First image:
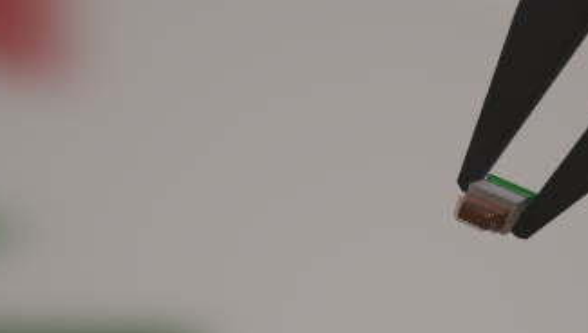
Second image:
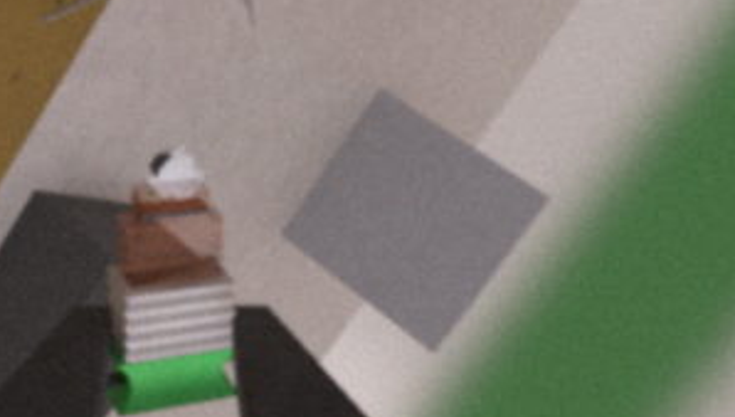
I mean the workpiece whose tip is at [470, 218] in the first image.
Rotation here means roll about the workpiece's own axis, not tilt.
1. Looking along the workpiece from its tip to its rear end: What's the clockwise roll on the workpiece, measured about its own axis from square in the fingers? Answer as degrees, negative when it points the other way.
-16.5

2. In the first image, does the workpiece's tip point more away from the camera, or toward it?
Toward
